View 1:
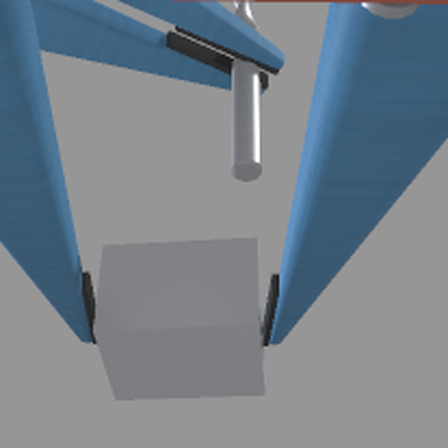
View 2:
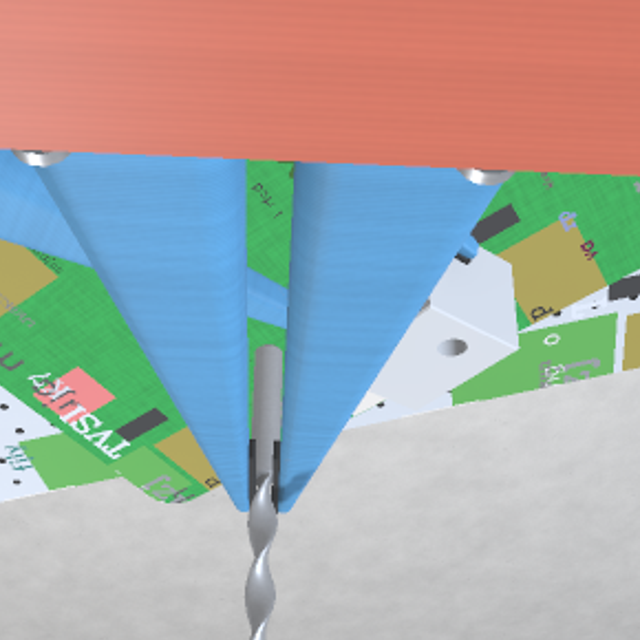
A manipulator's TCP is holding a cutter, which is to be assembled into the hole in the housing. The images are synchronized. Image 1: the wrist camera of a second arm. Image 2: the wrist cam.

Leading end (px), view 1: (246, 172)
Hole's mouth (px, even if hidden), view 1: (149, 282)
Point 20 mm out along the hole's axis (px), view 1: (154, 210)
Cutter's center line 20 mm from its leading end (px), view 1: (246, 98)
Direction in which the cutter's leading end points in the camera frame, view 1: [-0.03, 0.80, -0.60]
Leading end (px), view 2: (269, 350)
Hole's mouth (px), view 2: (452, 347)
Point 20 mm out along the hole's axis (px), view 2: (457, 437)
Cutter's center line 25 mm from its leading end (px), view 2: (264, 464)
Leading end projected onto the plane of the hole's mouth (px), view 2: (269, 348)
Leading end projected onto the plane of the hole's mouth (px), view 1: (246, 175)
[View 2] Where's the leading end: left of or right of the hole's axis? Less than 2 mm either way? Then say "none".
Left
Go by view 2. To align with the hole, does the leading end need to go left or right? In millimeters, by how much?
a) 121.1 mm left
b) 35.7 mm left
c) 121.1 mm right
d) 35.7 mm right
d
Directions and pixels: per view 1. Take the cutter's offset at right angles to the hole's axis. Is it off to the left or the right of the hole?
right
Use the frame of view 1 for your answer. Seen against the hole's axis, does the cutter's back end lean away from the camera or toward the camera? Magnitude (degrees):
0.0°
